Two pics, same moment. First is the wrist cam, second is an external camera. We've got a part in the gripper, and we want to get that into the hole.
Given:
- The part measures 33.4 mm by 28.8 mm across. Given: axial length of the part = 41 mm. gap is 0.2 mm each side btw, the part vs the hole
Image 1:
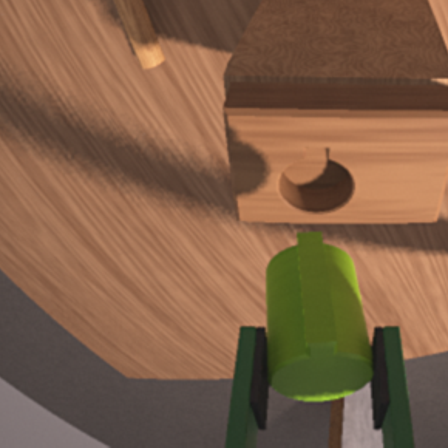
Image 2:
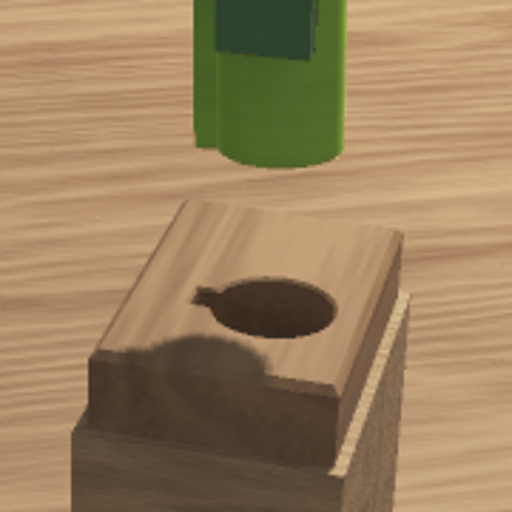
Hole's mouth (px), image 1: [315, 187]
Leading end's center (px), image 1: [309, 271]
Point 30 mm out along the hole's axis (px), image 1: [315, 246]
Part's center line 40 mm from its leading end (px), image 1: [322, 377]
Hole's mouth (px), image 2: [272, 306]
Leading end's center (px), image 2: [280, 149]
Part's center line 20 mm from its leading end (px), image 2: [280, 63]
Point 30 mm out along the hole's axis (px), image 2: [279, 190]
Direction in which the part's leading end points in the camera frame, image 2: [-0.01, 0.92, 0.39]
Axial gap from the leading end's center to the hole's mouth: 40.9 mm
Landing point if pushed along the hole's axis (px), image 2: [270, 309]
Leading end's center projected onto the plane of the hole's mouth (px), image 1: [311, 187]
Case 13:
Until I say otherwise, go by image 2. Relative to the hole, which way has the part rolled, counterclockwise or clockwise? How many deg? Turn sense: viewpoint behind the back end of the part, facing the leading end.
Counterclockwise, 1°
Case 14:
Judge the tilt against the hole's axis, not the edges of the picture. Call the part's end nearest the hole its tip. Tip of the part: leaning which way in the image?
Right
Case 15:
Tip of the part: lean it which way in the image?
Left
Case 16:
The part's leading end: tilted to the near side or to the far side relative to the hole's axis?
Near side
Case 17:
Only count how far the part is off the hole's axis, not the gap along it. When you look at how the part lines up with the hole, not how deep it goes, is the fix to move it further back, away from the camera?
Yes
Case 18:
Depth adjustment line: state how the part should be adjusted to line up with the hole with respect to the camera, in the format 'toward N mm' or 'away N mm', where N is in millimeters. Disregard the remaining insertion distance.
away 1.6 mm
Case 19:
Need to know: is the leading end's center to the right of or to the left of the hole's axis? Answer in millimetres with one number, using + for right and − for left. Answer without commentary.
-0.4
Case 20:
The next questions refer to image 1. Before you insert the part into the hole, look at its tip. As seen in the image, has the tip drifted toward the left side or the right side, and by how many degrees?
The left side, 5 degrees
